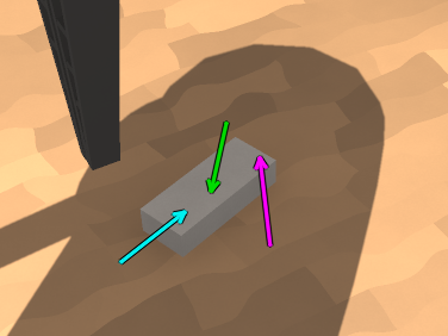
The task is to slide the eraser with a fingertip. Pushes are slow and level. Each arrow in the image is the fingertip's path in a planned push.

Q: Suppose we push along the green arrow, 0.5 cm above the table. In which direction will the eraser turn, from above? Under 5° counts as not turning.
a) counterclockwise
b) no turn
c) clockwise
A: c
